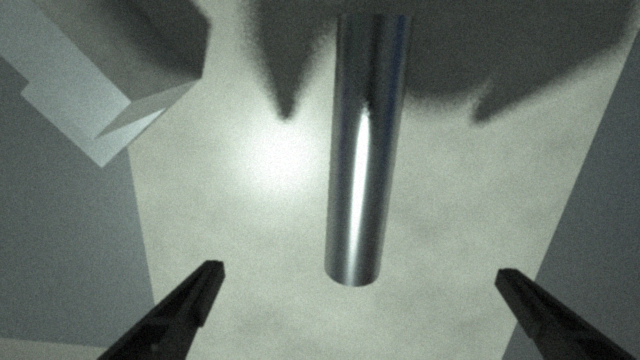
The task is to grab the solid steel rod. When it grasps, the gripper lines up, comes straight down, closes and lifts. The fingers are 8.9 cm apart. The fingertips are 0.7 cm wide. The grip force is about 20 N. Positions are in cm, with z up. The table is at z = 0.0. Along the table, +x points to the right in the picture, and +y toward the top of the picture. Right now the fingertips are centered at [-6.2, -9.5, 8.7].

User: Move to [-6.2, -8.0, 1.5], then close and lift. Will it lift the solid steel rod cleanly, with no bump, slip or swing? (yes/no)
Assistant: yes

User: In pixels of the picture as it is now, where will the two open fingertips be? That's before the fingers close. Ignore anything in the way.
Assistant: [263, 154] and [438, 157]

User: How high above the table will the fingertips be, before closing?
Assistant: 1.5 cm
